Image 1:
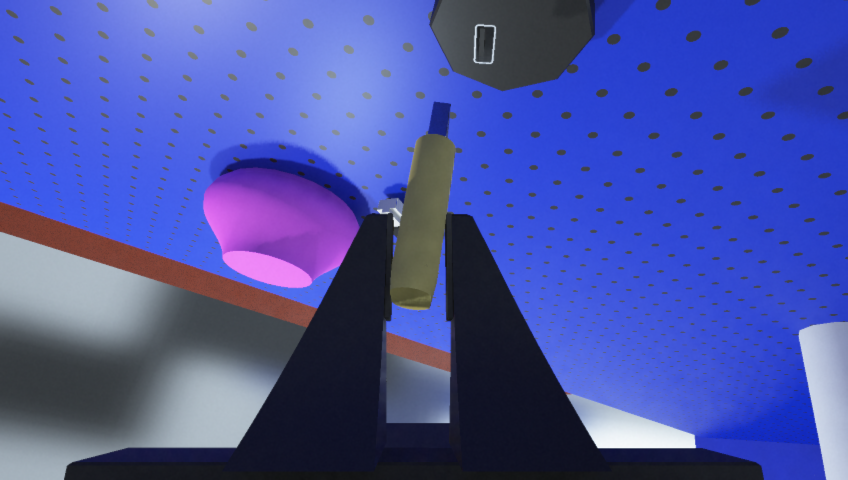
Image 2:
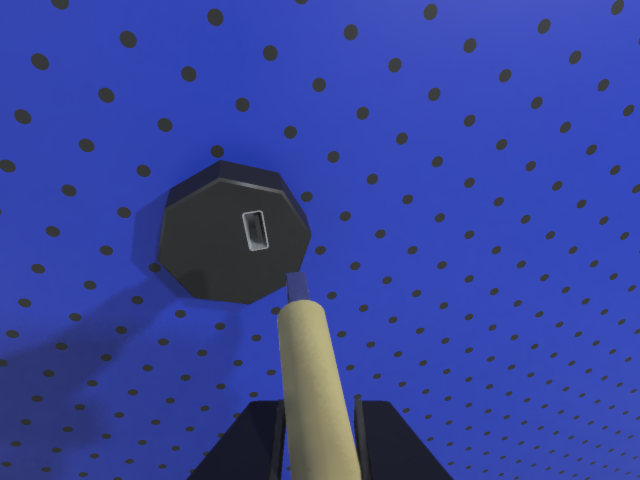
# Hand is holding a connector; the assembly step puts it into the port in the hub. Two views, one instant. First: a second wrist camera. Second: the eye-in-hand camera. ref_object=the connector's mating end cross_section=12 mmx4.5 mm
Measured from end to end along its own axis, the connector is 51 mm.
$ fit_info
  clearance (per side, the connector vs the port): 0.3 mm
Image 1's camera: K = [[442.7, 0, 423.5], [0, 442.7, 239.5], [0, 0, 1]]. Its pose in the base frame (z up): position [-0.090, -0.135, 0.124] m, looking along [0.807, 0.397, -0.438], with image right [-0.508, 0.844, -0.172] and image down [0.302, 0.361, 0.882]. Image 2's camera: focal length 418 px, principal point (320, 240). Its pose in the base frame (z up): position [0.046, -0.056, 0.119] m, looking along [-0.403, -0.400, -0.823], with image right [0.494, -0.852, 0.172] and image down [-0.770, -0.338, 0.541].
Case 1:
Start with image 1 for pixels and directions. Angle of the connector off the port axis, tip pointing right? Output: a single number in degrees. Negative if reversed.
-1
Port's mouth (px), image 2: (255, 231)
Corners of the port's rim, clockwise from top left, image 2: (243, 214), (260, 211), (267, 247), (251, 249)
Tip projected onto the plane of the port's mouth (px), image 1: (456, 42)

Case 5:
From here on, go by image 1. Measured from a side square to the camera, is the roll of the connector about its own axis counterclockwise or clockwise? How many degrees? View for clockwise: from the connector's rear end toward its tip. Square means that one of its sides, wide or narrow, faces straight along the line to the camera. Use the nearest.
Counterclockwise, 4 deg

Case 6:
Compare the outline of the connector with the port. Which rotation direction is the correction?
Counterclockwise

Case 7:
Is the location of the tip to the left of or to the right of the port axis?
Left

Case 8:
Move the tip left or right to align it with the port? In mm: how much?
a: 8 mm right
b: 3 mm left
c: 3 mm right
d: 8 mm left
a
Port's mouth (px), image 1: (484, 44)
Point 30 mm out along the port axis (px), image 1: (471, 122)
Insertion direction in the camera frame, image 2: [-0.17, -0.54, 0.82]
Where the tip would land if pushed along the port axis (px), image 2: (283, 227)
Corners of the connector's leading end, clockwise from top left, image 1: (433, 100), (451, 102), (448, 133), (432, 131)
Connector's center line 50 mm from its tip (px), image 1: (411, 293)
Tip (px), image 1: (441, 118)
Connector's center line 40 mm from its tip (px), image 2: (320, 453)
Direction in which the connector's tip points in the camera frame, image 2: [-0.15, -0.54, 0.83]
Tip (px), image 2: (296, 291)

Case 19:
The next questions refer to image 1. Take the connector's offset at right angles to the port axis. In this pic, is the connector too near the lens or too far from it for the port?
Too far

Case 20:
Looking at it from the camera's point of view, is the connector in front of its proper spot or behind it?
behind

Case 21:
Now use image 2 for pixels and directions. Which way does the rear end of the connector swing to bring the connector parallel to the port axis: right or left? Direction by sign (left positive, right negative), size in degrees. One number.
-1

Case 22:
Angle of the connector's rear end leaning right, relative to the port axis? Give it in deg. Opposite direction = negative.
-1
